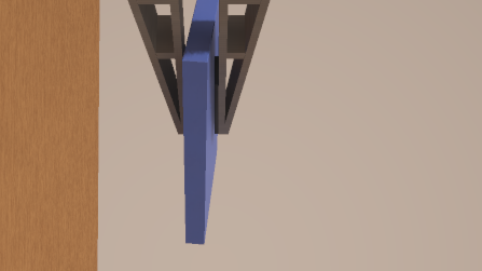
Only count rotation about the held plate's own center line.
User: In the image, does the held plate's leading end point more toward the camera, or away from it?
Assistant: away

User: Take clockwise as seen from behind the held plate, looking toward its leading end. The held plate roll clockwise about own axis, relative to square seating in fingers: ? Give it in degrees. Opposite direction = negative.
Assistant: 5.1
